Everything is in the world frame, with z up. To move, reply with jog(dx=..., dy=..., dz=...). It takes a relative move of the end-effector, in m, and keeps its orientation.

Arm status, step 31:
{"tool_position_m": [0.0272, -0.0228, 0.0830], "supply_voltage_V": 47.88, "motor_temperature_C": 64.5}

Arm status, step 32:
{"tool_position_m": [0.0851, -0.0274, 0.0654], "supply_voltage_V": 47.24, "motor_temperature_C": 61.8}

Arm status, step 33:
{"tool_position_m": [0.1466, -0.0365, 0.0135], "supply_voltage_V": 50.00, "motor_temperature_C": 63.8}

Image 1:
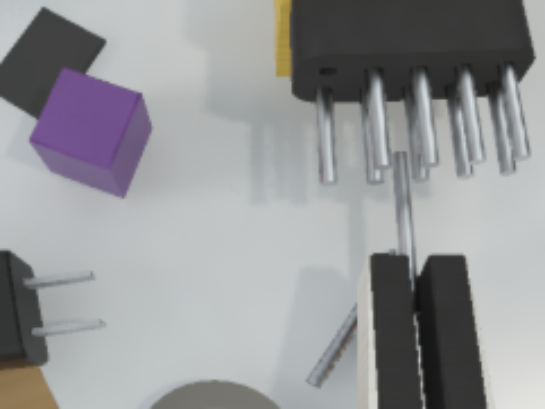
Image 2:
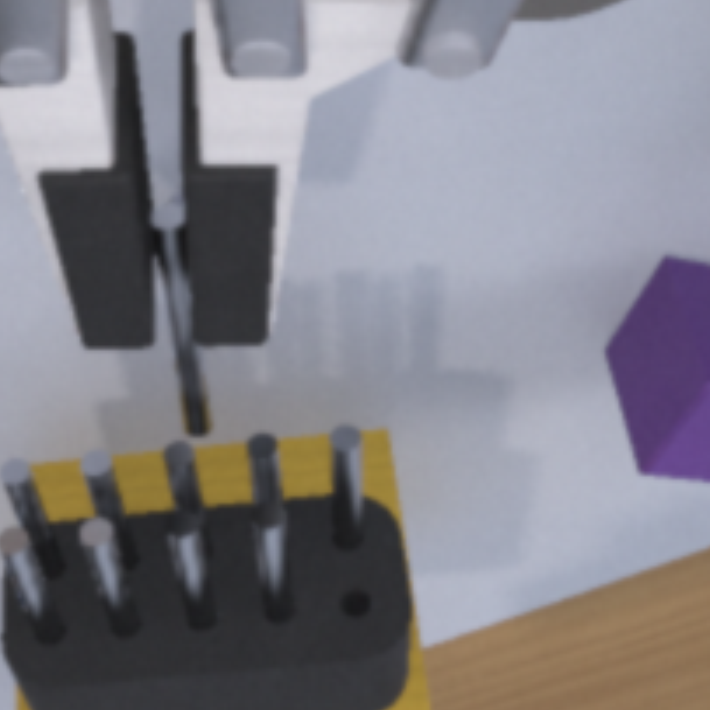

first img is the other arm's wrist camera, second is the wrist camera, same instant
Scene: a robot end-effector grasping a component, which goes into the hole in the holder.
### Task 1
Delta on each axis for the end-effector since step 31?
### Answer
[0.1194, -0.0137, -0.0695]
